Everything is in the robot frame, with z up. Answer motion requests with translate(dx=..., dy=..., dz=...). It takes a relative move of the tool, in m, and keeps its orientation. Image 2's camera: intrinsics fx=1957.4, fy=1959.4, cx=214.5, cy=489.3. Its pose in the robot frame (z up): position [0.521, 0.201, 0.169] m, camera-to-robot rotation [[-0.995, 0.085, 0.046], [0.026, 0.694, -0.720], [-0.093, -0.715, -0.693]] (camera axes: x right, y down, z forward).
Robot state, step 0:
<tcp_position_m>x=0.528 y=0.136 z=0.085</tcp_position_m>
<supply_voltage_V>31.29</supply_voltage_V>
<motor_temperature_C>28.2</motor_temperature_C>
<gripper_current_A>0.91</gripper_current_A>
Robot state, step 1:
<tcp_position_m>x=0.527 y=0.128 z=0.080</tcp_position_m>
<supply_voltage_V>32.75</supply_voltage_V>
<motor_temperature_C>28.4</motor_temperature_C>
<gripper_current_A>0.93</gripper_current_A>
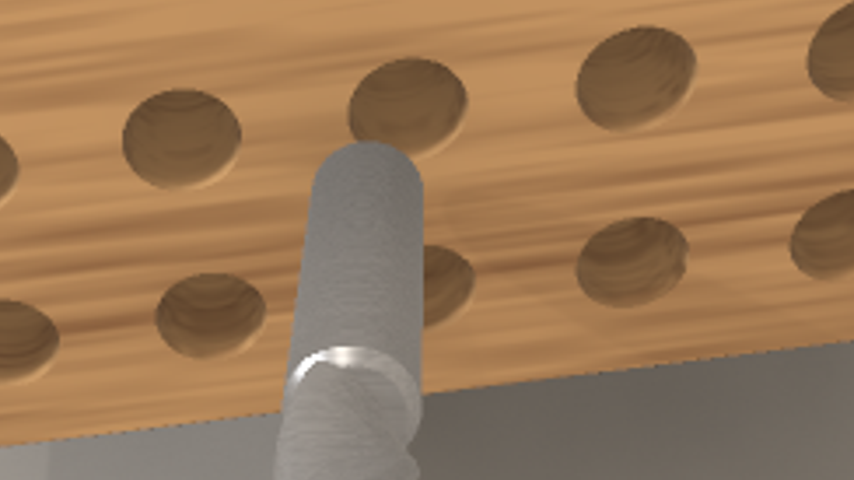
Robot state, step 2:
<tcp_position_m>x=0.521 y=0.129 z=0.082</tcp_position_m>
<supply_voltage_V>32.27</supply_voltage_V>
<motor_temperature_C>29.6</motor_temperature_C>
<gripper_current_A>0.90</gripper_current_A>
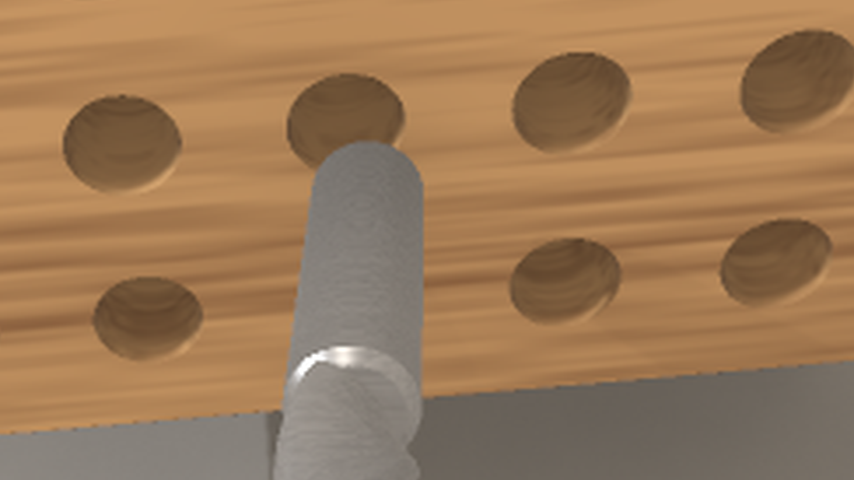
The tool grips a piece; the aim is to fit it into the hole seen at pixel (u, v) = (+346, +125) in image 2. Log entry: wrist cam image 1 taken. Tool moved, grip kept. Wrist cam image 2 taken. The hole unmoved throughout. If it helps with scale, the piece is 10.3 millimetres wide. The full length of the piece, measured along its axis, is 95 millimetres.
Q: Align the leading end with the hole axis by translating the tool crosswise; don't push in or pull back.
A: translate(dx=0.002, dy=0.000, dz=0.005)

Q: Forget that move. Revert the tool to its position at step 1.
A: translate(dx=0.006, dy=-0.001, dz=-0.002)

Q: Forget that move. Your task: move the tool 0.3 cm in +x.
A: translate(dx=0.003, dy=0.000, dz=0.000)

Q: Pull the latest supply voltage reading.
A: 32.27 V
